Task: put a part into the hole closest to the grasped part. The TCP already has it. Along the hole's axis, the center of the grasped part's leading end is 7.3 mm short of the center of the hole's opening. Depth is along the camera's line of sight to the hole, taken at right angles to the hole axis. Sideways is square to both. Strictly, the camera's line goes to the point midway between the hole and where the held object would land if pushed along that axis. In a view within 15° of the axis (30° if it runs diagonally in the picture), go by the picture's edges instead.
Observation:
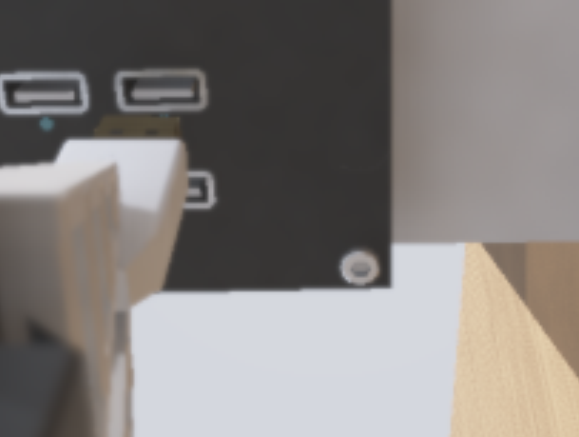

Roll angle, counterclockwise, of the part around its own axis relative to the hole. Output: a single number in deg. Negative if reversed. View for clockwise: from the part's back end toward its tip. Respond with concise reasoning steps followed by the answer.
Across its tip, its midline runs from (103, 128) to (180, 128)
Matched to the hole, that would run from (104, 129) to (180, 127)
So it's rolled about 1° clockwise
Answer: -1

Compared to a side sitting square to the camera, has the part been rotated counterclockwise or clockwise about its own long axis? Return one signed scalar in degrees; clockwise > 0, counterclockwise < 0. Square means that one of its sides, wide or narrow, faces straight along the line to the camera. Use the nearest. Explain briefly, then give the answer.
Across its tip, its midline runs from (103, 128) to (180, 128)
Square to the camera, that would run from (105, 114) to (178, 142)
So it's rolled about 23° counterclockwise
Answer: -23

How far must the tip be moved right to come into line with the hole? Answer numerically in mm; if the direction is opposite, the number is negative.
0.5

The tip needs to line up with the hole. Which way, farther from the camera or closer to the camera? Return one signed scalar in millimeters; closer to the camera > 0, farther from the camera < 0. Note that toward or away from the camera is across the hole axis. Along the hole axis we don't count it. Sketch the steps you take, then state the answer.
Tip at (142, 128), hole at (161, 90)
Gap along the axis ≈ 7.3 mm
Pushed straight in, it lands at (149, 110)
Its miss has a component of 22.3 px farther from the camera
Scale that way ≈ 5.61 px/mm
Offset = 22.3 / 5.61 = 4.0 mm
Answer: 4.0

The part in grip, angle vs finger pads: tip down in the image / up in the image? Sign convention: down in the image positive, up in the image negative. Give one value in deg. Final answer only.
-2
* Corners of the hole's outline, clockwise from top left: (121, 77), (198, 75), (200, 103), (124, 105)
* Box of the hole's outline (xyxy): [121, 75, 200, 105]
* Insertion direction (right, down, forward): [0.00, -0.40, 0.91]
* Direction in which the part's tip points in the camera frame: [0.01, -0.44, 0.90]
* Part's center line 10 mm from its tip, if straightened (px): (130, 156)
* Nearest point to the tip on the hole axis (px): (154, 108)
